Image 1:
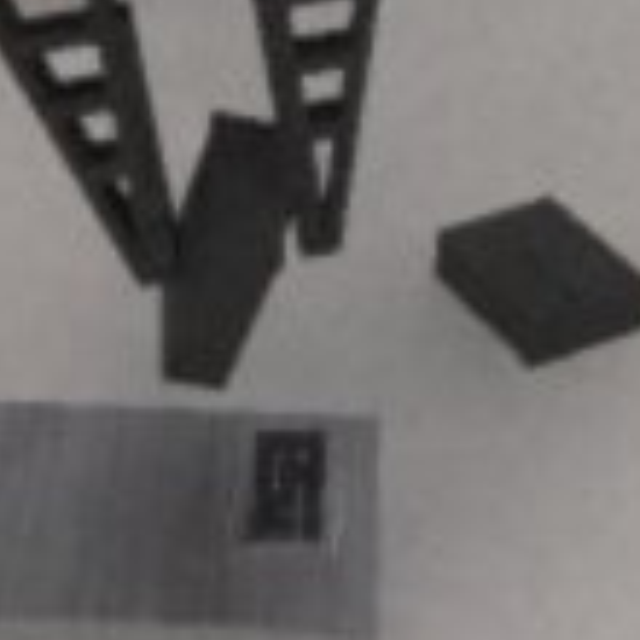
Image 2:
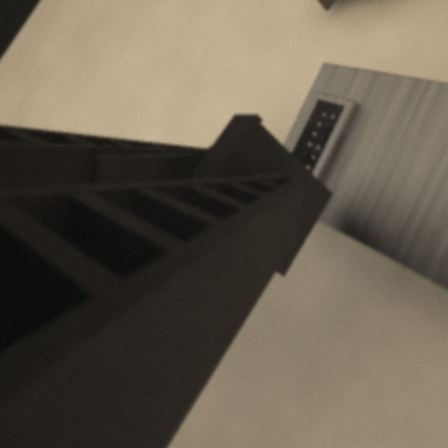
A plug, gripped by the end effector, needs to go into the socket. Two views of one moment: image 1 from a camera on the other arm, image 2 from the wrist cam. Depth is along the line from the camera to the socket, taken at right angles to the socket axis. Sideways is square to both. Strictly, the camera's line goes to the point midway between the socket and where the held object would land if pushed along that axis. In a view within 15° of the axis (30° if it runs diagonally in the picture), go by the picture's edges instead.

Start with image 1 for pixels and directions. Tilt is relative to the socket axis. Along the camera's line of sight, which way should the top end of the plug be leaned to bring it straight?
Away from the camera
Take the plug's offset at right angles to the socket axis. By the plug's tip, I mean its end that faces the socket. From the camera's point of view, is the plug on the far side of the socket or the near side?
The far side
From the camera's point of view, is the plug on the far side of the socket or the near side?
The far side
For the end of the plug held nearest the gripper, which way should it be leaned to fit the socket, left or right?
left
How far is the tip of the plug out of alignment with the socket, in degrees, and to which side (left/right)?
16 degrees, left
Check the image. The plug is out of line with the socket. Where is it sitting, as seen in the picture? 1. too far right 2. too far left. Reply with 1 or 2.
2
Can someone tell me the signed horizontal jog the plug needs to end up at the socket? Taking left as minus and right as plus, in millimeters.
+12.2 mm
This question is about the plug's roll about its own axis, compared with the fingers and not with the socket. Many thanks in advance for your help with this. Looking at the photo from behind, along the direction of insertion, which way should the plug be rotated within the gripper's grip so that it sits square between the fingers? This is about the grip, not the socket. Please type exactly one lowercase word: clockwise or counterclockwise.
counterclockwise
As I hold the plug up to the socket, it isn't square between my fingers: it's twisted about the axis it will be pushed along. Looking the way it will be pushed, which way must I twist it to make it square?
Counterclockwise
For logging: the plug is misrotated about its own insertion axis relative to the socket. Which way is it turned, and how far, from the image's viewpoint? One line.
counterclockwise 6 degrees
